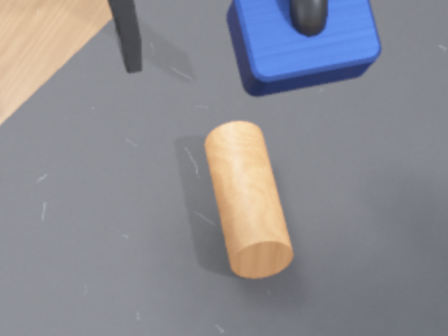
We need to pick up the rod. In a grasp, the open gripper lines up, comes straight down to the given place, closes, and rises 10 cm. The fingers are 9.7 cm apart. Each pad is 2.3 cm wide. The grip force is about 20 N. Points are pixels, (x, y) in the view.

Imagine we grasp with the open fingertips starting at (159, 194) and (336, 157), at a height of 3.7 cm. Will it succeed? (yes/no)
no
